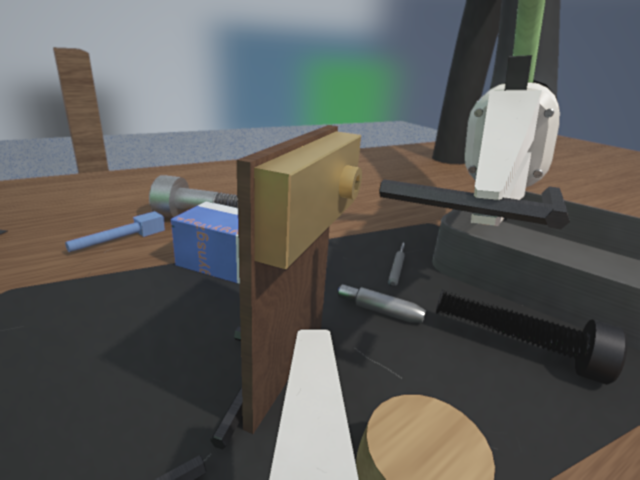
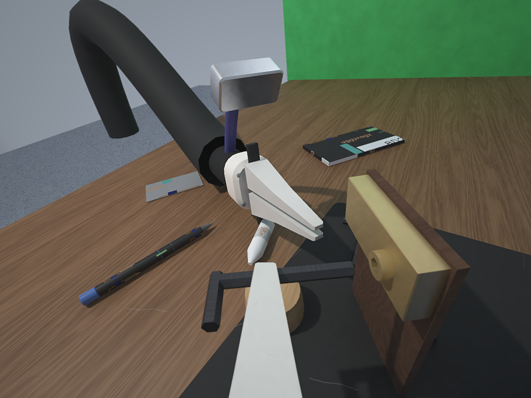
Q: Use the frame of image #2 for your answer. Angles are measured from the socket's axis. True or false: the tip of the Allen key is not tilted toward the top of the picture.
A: True
